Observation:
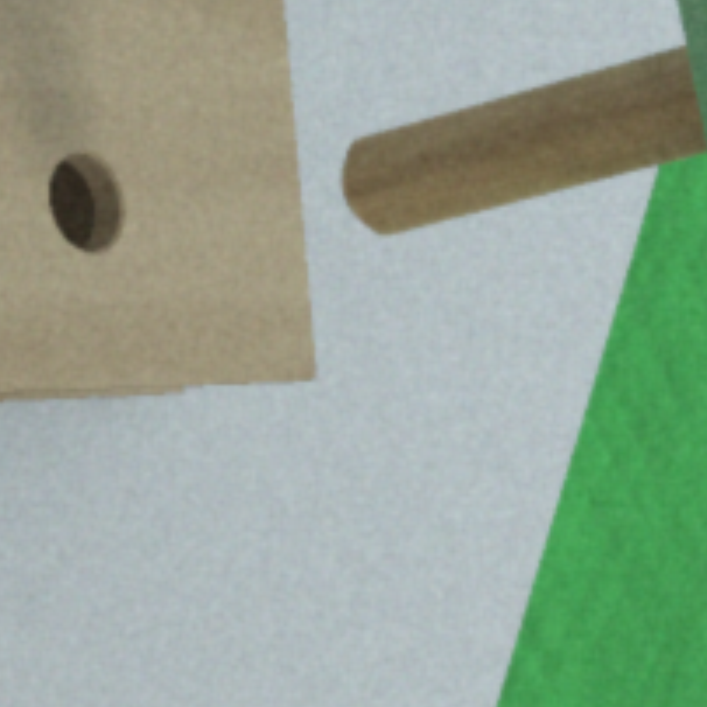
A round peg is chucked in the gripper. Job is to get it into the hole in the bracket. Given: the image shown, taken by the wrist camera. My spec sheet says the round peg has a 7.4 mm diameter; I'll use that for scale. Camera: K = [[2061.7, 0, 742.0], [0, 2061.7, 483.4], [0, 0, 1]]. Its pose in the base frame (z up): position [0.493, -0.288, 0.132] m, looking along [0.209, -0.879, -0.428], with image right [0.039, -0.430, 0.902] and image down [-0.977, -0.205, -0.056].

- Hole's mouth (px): (87, 202)
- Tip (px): (359, 190)
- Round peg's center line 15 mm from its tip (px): (538, 141)
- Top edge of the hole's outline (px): (78, 152)
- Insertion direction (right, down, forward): [-0.90, 0.06, 0.43]
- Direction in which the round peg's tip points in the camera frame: [-0.91, 0.17, 0.38]
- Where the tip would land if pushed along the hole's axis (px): (95, 228)
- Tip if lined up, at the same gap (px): (352, 162)

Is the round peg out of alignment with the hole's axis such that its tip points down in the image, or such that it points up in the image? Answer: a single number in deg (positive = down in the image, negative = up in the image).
6

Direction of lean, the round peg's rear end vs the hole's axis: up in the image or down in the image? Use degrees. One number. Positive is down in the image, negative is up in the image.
-6

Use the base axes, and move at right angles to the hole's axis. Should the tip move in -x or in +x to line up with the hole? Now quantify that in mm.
2 mm +x

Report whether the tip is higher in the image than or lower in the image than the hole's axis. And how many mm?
2 mm lower

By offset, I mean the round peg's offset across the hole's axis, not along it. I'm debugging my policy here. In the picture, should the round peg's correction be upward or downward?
Upward

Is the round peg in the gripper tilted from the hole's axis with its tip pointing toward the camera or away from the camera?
Toward

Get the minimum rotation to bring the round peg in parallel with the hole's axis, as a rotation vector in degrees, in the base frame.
[-1, -7, 0]

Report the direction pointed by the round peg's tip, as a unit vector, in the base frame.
[-0.13, 0.02, -0.99]

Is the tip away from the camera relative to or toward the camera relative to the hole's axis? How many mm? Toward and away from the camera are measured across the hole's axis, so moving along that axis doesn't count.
0 mm
